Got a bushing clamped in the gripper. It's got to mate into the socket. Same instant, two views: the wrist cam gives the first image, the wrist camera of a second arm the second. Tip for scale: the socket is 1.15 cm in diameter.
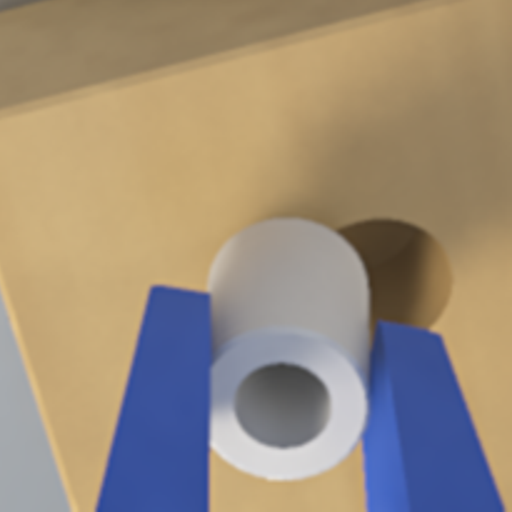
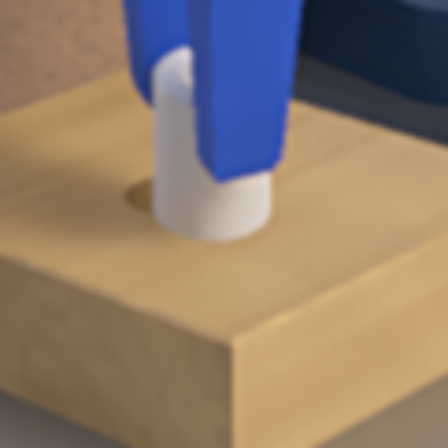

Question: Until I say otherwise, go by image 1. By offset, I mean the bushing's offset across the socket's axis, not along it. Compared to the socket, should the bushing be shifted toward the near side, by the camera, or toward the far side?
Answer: Toward the far side, 2.6 mm.

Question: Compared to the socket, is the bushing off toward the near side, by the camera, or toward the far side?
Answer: Toward the near side, 2.6 mm.

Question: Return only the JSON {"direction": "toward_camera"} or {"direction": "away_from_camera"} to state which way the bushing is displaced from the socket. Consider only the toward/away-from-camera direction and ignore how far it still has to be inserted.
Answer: {"direction": "toward_camera"}

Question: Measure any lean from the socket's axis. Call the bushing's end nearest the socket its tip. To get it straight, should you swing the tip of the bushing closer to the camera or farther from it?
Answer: closer

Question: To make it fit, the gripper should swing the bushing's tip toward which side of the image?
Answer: Left

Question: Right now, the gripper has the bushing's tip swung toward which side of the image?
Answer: Right

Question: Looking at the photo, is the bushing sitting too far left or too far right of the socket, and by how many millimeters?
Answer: Too far left, 6.0 mm

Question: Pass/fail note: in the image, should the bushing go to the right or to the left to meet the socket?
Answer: To the right

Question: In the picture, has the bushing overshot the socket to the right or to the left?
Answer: It has overshot to the left.
